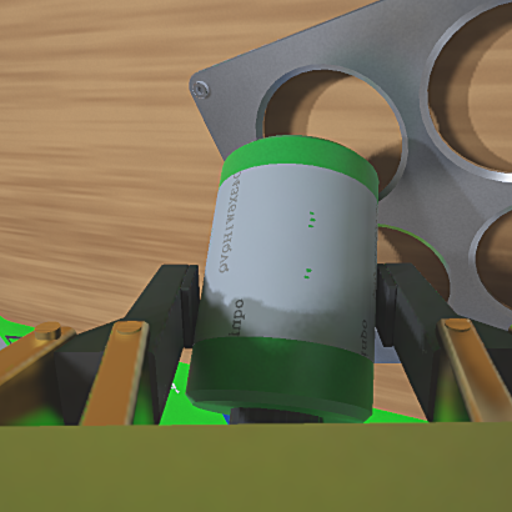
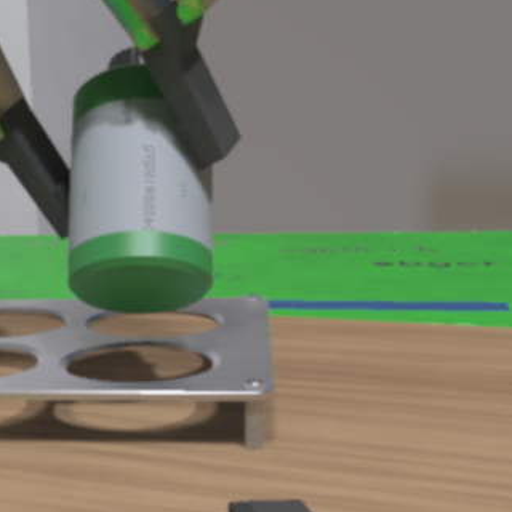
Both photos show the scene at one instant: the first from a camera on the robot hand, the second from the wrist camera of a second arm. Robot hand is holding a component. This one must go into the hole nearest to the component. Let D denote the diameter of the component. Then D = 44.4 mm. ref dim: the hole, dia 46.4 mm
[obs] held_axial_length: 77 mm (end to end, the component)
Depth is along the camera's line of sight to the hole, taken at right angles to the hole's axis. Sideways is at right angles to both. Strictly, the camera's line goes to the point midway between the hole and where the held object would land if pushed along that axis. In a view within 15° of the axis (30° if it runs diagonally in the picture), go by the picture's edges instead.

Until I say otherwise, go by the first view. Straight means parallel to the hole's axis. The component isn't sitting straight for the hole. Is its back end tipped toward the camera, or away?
Away
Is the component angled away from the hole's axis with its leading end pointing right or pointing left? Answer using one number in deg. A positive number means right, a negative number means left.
-27
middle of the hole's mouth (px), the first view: (327, 143)
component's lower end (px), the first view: (299, 176)
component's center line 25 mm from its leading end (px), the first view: (292, 256)
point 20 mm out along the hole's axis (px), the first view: (305, 173)
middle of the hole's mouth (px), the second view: (139, 360)
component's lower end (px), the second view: (139, 290)
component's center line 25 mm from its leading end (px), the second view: (140, 215)
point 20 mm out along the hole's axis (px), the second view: (137, 297)
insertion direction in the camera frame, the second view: [0.05, 0.94, 0.33]
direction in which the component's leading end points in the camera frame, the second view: [-0.03, 0.97, -0.23]
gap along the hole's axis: 22.1 mm
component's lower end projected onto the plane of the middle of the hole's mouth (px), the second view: (141, 360)
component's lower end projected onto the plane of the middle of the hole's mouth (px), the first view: (325, 143)
